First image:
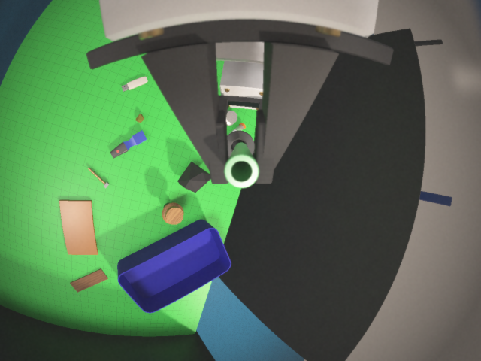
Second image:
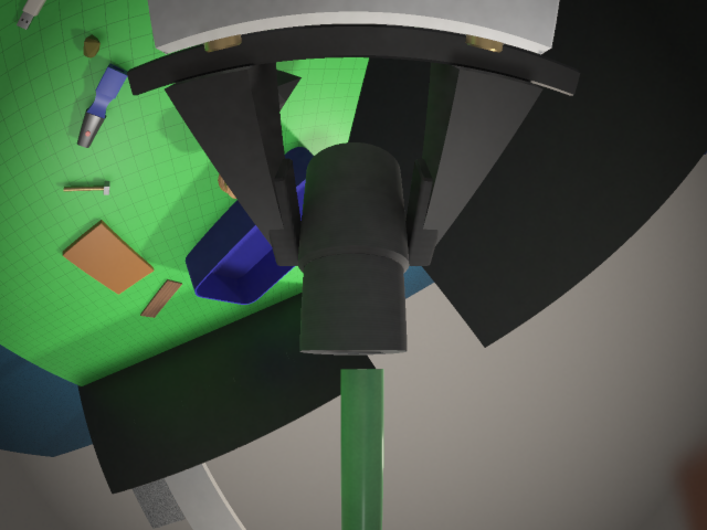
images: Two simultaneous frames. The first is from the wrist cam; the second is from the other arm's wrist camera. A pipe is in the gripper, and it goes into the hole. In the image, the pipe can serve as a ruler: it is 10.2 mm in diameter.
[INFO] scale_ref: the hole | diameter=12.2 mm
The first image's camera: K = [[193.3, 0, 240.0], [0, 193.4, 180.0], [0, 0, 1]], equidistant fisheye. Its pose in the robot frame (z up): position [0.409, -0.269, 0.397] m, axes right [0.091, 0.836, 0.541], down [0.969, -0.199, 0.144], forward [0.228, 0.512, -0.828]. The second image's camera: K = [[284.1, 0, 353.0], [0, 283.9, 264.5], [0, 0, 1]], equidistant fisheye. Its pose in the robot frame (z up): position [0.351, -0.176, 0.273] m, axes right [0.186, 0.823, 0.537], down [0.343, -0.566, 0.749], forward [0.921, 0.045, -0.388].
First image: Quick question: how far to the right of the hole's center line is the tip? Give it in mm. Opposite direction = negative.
2
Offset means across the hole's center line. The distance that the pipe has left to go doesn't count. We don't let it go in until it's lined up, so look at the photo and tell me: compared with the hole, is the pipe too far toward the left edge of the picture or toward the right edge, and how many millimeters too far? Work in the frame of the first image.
Toward the right edge, 2 mm
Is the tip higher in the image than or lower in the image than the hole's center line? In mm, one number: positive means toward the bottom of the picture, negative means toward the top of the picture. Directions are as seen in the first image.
1
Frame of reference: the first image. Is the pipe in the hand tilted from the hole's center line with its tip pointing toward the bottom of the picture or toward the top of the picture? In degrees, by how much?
0 deg
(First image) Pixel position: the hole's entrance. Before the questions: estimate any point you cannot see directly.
[238, 147]
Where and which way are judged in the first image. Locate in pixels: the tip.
[241, 148]
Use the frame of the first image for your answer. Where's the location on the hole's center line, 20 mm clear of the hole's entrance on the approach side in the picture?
[238, 148]
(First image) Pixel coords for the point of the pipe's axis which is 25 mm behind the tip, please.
[241, 151]
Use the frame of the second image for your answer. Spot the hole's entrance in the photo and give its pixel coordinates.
[353, 352]
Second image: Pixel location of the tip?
[362, 369]
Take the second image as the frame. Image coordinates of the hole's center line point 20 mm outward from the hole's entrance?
[353, 434]
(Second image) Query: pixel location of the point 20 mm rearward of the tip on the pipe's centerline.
[362, 448]
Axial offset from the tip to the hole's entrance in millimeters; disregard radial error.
4 mm
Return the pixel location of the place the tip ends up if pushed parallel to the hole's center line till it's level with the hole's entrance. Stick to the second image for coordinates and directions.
[362, 353]
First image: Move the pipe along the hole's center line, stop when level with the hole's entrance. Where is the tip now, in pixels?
[241, 148]
